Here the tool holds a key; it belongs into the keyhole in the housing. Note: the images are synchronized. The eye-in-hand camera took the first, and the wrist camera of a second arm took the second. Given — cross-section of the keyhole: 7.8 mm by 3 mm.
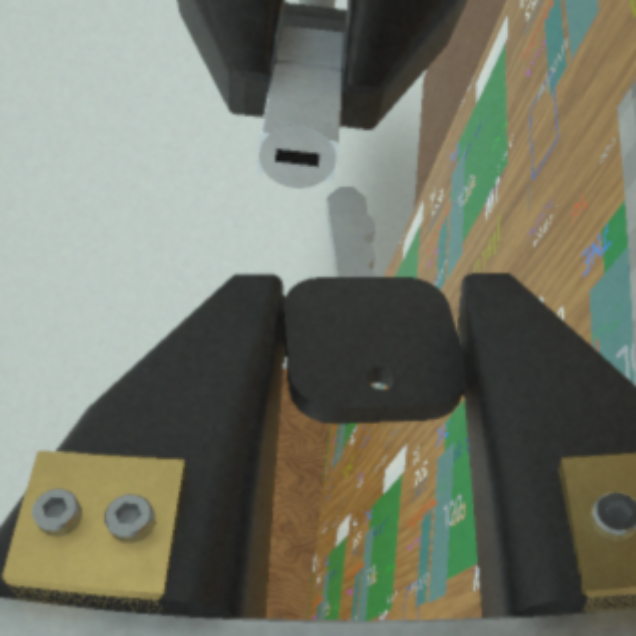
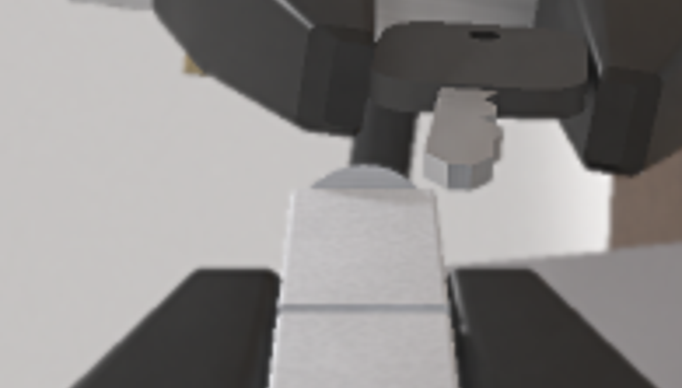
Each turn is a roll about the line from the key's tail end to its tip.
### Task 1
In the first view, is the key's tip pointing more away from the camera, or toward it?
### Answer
Away
